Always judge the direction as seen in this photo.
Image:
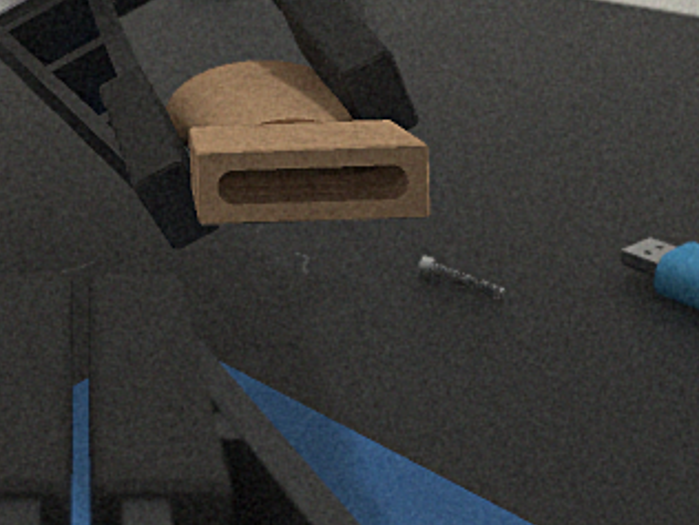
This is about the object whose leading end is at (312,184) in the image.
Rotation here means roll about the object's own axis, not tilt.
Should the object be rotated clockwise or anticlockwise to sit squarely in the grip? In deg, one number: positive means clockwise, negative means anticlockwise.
-26
